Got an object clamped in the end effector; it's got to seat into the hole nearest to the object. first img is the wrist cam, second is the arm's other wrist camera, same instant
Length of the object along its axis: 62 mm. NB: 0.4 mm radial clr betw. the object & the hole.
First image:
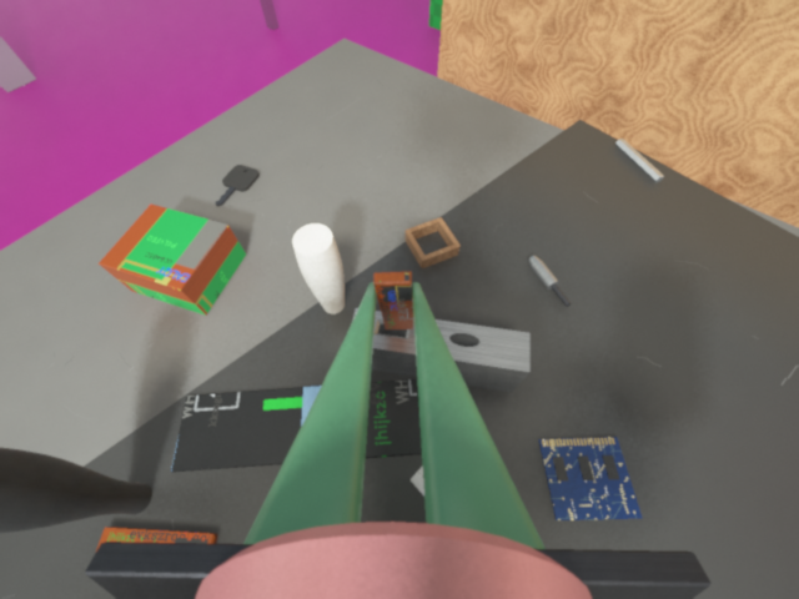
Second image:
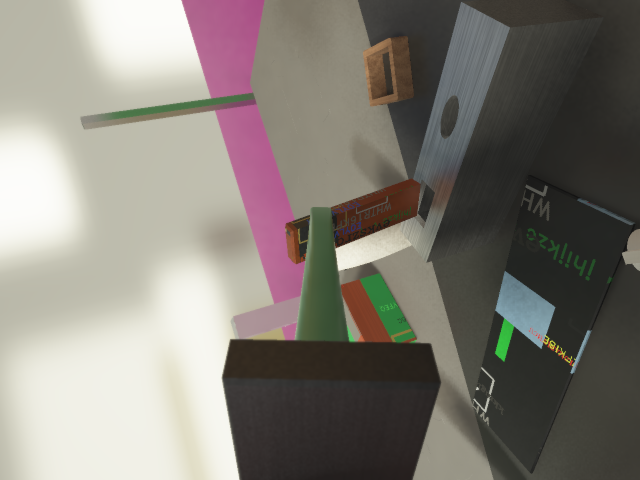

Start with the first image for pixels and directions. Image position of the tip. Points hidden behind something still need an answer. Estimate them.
(399, 325)

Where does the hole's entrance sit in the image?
(392, 329)

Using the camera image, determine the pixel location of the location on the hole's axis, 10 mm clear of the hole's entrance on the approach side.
(392, 321)

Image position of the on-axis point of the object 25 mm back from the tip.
(397, 309)

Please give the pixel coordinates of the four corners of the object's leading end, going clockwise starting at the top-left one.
(387, 322), (411, 321), (411, 328), (387, 328)

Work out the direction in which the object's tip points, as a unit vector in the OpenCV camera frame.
[0.08, 0.39, 0.92]

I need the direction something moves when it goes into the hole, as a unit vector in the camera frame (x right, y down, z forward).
[0.04, 0.50, 0.87]

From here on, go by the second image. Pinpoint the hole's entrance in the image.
(422, 204)

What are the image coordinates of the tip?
(415, 196)

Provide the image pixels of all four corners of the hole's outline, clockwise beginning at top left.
(423, 184), (431, 193), (422, 223), (414, 213)

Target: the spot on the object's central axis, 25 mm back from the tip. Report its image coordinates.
(368, 214)

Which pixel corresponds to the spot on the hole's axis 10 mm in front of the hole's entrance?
(403, 209)

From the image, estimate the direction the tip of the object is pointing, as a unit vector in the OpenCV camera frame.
[0.86, -0.34, 0.37]

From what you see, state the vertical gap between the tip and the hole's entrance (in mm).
3.5

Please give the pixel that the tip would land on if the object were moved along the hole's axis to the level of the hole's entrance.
(422, 195)

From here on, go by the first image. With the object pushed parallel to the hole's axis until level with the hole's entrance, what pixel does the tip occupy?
(399, 327)

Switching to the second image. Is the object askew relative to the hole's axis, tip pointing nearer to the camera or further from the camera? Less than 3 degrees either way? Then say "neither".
further

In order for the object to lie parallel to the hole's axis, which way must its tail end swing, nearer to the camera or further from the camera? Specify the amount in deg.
4 degrees further

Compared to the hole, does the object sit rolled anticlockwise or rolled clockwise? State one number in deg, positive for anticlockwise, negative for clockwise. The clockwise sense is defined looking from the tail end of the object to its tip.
10

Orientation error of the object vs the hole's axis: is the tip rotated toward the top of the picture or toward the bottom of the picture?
up

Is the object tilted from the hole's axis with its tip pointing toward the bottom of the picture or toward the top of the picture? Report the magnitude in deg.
6 degrees up

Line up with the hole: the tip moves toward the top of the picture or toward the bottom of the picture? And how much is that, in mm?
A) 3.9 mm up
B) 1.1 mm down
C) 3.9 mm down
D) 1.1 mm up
C

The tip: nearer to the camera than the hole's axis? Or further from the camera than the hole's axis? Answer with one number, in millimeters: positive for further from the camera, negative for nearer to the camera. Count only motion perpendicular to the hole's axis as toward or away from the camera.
-1.7

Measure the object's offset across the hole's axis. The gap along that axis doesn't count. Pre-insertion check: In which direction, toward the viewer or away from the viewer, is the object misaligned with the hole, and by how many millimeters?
Toward the viewer, 1.7 mm

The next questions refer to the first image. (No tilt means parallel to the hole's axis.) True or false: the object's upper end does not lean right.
true

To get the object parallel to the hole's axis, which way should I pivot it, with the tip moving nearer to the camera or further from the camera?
nearer

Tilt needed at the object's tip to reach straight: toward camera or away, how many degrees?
Toward, 7°
